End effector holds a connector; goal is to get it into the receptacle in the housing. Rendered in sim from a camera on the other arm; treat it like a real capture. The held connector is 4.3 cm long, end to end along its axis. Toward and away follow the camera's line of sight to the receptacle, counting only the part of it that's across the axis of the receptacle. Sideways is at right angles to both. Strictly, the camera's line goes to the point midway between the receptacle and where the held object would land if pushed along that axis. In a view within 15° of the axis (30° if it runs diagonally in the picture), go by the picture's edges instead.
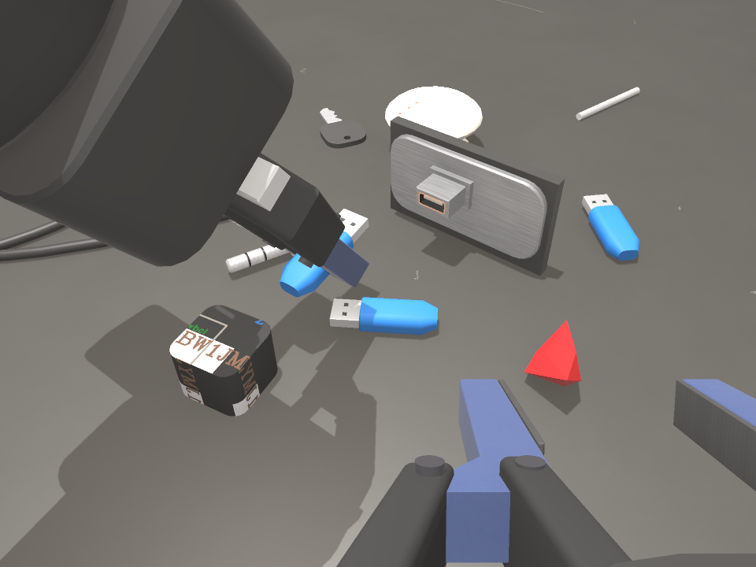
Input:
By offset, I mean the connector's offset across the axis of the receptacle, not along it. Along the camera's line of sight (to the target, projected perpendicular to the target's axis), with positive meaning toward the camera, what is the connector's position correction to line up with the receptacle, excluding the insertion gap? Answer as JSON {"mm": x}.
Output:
{"mm": 3}

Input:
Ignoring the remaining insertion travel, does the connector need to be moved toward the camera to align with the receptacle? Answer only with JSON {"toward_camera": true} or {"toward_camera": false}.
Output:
{"toward_camera": true}

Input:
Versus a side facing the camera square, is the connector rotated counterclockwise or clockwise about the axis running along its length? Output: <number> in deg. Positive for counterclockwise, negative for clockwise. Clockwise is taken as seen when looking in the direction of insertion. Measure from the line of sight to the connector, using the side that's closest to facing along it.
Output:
+34

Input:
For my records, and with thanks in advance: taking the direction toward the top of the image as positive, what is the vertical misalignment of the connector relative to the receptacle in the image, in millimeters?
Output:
+15 mm

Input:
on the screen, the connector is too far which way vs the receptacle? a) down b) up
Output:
b

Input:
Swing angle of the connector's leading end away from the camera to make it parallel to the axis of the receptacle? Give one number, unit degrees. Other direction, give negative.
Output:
+5

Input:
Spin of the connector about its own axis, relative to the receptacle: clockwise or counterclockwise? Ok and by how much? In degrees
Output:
clockwise, 1°

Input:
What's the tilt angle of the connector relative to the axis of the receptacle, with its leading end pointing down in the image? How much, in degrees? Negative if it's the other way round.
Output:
-8

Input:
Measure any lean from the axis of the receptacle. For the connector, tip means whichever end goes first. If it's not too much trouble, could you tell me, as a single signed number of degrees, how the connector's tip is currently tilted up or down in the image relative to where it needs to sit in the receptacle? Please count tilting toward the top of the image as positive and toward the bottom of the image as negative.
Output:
+8°
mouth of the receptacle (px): [431, 203]
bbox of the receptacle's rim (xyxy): [419, 193, 444, 213]
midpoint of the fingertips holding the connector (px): [327, 256]
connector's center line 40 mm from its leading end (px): [294, 283]
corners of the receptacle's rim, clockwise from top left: [419, 193], [444, 203], [443, 213], [419, 202]
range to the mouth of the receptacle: 29.3 cm
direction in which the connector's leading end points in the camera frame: [0.56, -0.67, 0.49]
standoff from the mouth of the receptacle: 33 mm
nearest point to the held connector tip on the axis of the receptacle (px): [384, 242]
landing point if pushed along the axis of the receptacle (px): [405, 179]
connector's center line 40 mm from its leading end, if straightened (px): [287, 270]
